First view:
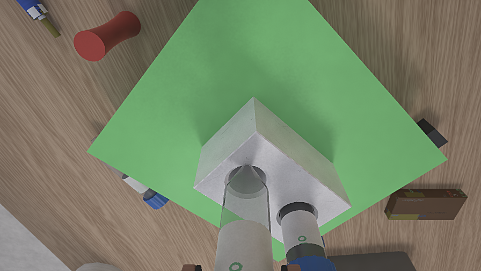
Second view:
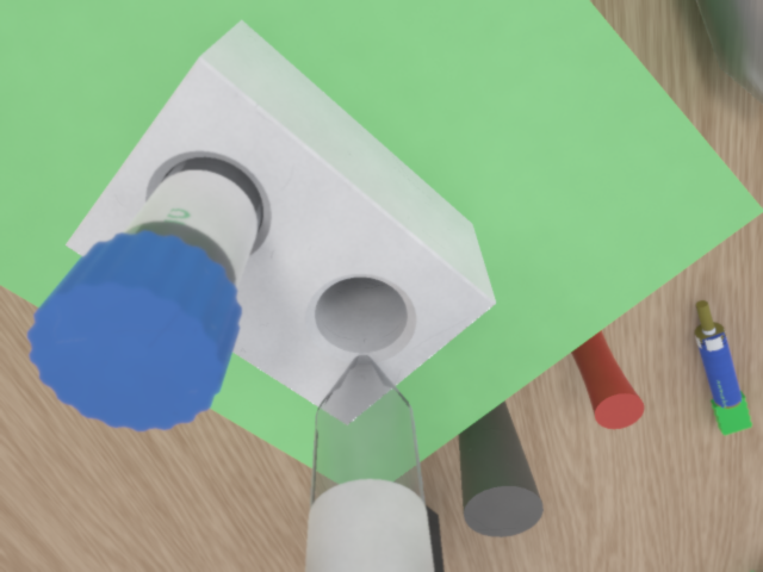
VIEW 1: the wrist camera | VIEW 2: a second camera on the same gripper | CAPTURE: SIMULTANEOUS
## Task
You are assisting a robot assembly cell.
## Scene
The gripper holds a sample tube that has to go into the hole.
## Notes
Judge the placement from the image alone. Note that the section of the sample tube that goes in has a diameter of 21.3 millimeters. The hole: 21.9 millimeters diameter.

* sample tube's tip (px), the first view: [247, 167]
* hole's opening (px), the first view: [247, 182]
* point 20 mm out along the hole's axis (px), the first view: [248, 210]
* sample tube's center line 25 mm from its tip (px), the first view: [246, 202]
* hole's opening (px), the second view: [360, 321]
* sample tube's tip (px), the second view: [362, 363]
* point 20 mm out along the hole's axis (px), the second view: [358, 378]
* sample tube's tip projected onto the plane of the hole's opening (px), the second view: [362, 360]
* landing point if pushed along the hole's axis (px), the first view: [247, 166]
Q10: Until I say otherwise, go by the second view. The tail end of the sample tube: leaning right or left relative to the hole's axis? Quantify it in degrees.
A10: 2° right
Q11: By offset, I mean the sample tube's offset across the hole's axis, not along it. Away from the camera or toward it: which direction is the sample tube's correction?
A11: Toward the camera.
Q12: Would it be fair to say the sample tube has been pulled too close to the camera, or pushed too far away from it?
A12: pushed
